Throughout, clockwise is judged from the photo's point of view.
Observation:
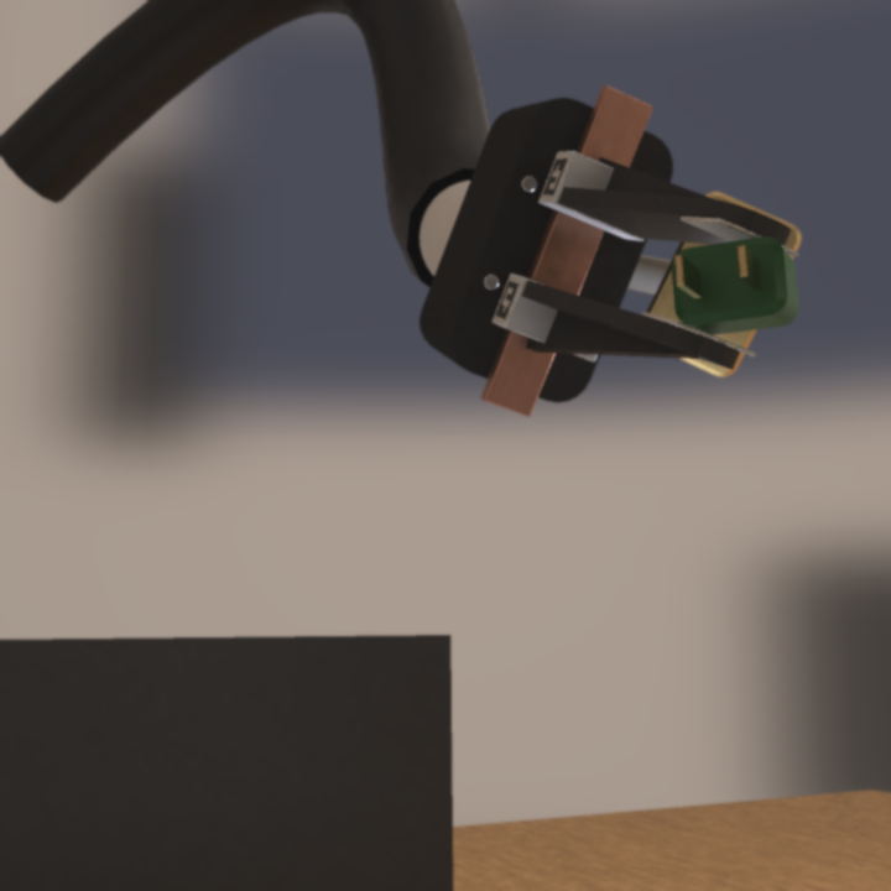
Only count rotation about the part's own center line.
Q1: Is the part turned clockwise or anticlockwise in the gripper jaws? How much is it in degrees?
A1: 27° anticlockwise
